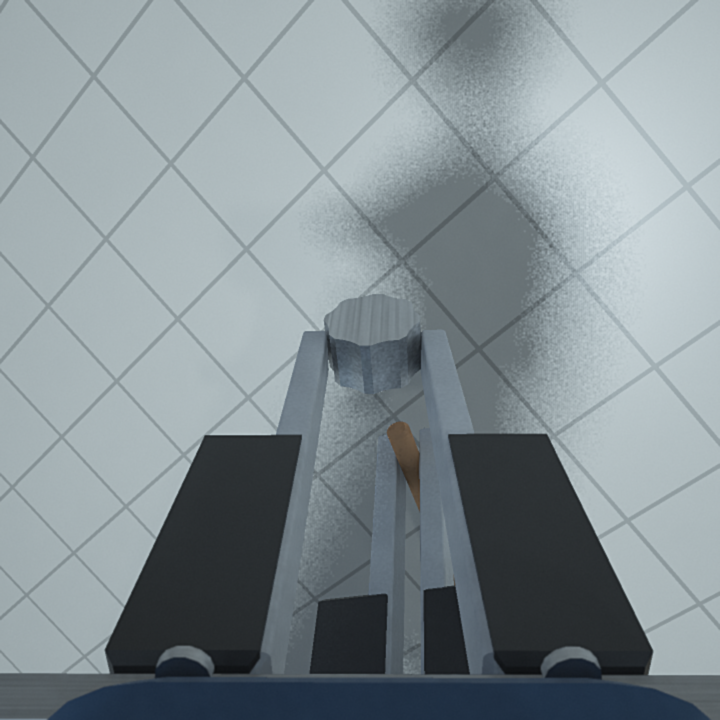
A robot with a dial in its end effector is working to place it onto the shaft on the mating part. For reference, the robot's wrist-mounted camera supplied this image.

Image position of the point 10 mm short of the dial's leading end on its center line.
[372, 330]
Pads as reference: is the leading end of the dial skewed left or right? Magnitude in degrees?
right, 3 deg
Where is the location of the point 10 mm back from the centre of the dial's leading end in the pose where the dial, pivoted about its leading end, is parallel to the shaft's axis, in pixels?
[363, 334]
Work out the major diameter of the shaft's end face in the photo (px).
16 px
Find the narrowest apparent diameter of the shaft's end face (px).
12 px
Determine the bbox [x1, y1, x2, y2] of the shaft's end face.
[389, 422, 405, 434]
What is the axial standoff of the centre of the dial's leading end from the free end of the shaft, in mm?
19.3 mm
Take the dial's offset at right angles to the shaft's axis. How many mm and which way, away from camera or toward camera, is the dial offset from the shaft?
3.0 mm away from the camera.
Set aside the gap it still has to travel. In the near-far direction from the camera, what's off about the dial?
It's too far from the camera.
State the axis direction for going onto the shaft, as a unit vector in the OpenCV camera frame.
[0.29, 0.71, 0.64]
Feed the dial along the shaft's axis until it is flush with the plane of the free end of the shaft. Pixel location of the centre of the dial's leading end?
[396, 419]
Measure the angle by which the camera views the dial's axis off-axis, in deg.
54 deg
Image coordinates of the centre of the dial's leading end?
[375, 366]
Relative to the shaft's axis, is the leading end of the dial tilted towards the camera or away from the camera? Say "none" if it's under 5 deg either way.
none
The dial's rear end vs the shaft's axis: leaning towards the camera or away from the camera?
away
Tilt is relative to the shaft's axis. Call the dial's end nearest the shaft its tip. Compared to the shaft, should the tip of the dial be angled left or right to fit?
Right.
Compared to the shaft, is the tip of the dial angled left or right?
Left.
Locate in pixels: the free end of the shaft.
[397, 428]
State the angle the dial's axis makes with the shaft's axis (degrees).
14 deg
